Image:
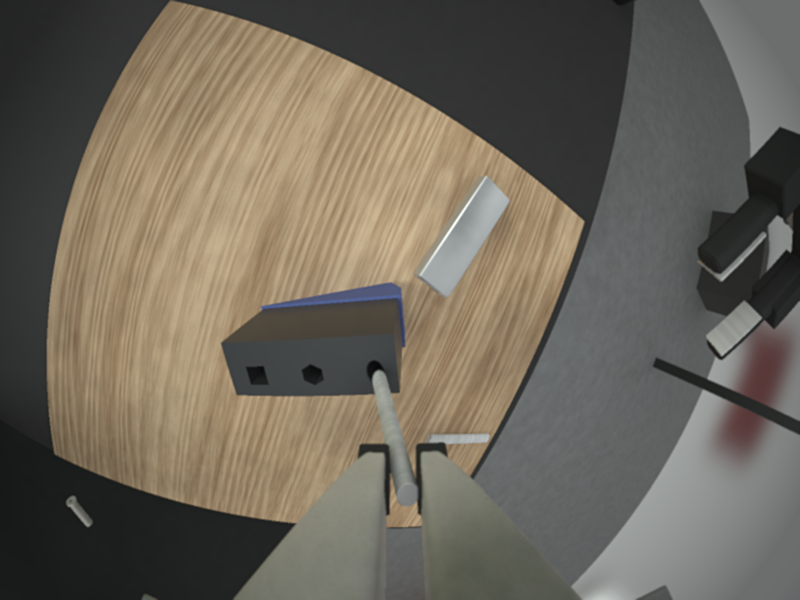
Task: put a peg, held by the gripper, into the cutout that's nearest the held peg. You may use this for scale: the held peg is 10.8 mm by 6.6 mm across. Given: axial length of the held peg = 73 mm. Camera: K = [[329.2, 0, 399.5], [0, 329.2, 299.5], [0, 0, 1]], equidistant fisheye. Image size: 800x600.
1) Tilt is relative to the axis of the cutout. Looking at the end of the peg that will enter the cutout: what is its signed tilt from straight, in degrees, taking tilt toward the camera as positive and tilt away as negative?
-4.1°
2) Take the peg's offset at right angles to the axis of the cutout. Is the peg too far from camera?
Yes
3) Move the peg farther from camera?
No
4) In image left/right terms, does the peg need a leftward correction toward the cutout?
Yes
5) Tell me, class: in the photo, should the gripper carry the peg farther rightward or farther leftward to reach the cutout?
It should carry it farther leftward.
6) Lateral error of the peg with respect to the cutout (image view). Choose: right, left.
Right
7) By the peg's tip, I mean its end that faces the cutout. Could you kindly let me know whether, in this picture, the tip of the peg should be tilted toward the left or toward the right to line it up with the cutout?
The tip should be tilted toward the right.
